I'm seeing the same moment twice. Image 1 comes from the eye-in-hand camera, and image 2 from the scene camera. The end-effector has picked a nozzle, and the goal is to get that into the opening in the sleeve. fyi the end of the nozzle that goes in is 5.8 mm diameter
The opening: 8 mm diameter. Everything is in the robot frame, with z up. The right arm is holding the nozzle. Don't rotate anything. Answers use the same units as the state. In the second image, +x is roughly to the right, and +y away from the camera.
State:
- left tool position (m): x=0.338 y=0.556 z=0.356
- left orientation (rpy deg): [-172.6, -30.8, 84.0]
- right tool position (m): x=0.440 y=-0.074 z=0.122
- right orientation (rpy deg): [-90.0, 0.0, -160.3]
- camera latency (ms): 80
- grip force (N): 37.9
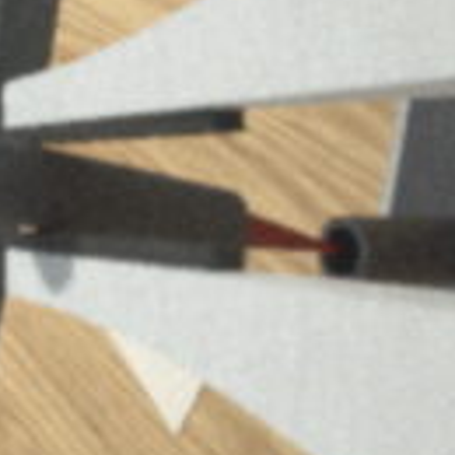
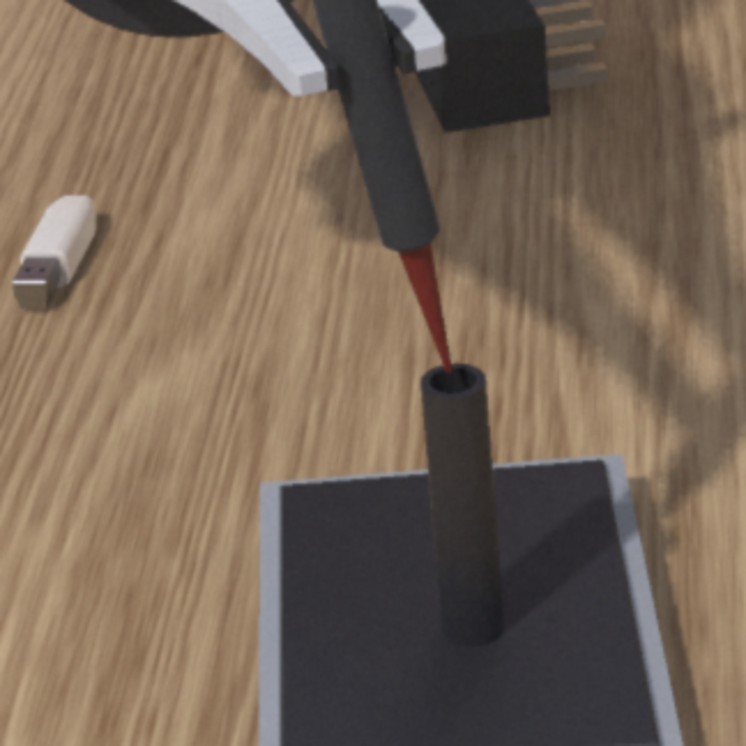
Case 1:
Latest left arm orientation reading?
[-172.6, -30.8, 84.0]

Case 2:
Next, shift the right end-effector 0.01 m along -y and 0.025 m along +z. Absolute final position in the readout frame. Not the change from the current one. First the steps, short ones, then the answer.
Now at x=0.440 y=-0.074 z=0.122
Move by x=0.000 y=-0.010 z=0.025
x: 0.440 + 0.000 = 0.440
y: -0.074 - 0.010 = -0.084
z: 0.122 + 0.025 = 0.147
=> x=0.440 y=-0.084 z=0.147
